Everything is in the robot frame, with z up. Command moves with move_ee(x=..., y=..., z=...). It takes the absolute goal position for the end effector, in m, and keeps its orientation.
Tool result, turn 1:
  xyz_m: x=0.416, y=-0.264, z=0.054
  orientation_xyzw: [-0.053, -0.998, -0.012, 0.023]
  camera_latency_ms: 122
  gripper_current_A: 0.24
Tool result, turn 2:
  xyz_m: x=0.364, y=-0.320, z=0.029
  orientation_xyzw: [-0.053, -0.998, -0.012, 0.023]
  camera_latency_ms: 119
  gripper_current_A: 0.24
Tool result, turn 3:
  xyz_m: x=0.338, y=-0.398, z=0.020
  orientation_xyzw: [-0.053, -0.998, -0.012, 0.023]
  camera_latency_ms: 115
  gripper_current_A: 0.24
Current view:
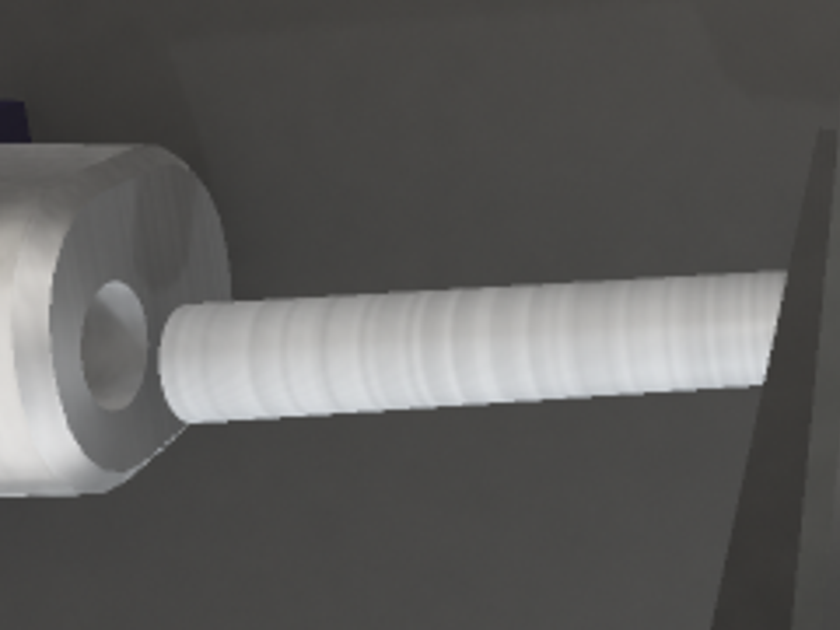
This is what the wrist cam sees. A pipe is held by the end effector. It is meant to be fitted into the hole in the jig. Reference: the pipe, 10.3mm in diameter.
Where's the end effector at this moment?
x=0.338, y=-0.398, z=0.020

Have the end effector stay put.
move_ee(x=0.338, y=-0.398, z=0.020)

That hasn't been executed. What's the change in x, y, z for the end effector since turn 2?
x=-0.026, y=-0.078, z=-0.009
